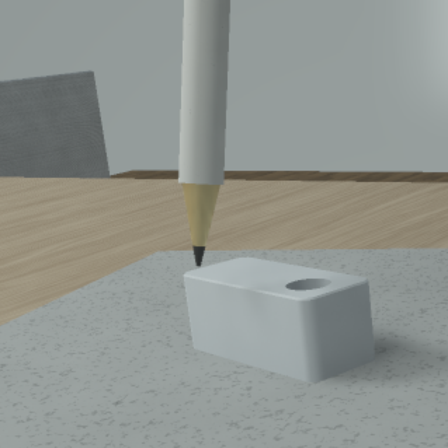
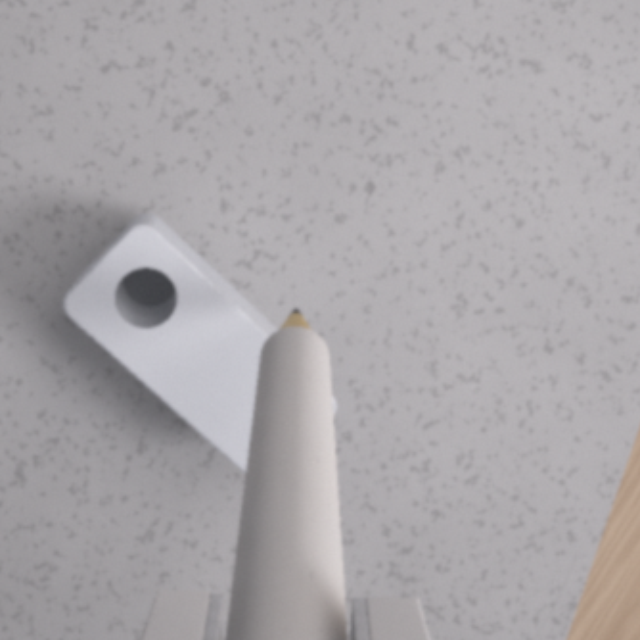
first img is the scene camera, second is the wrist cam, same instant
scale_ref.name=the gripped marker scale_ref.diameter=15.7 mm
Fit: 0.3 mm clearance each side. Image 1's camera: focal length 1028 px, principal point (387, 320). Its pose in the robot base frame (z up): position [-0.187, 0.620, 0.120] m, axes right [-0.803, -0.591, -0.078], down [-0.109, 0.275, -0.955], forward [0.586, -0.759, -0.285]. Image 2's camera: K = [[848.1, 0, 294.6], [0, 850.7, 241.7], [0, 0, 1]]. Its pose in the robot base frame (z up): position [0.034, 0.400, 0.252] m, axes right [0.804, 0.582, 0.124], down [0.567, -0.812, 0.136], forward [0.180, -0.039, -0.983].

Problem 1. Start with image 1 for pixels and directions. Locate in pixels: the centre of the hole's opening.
(308, 284)

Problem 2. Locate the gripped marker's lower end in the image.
(198, 266)

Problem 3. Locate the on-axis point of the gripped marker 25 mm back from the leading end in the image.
(200, 195)

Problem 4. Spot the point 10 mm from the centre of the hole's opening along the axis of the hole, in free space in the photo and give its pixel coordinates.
(305, 256)

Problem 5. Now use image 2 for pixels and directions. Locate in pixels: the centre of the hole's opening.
(146, 298)

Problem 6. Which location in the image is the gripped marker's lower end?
(296, 311)

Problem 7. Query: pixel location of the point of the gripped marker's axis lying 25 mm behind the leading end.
(294, 350)

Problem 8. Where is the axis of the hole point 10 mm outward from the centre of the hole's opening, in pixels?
(144, 306)

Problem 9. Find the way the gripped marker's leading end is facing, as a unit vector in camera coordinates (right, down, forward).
[0.01, -0.29, 0.96]

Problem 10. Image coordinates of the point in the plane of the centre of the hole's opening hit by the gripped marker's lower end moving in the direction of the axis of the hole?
(291, 303)

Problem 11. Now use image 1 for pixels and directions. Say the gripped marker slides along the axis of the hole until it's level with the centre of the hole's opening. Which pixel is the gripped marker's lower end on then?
(201, 290)

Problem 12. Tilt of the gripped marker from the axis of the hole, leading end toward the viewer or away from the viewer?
Toward

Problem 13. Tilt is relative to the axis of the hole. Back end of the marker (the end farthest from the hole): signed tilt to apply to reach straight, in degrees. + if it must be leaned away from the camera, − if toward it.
-8°

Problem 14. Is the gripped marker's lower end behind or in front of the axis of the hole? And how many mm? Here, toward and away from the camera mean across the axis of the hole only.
Behind, 8.7 mm

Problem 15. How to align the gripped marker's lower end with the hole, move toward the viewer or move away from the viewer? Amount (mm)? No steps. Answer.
Toward, 8.7 mm

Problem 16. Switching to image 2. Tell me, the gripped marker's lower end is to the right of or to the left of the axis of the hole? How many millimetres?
Right, 38.6 mm
